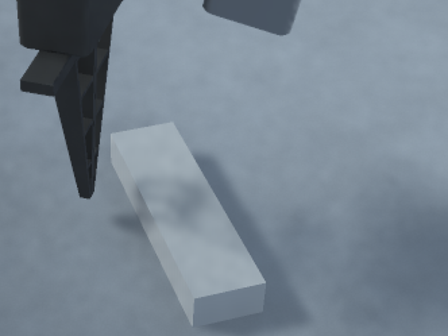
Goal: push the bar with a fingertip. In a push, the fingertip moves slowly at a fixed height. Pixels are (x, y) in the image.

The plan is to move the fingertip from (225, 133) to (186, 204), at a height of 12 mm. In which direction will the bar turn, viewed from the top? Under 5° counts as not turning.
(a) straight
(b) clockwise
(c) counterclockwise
c
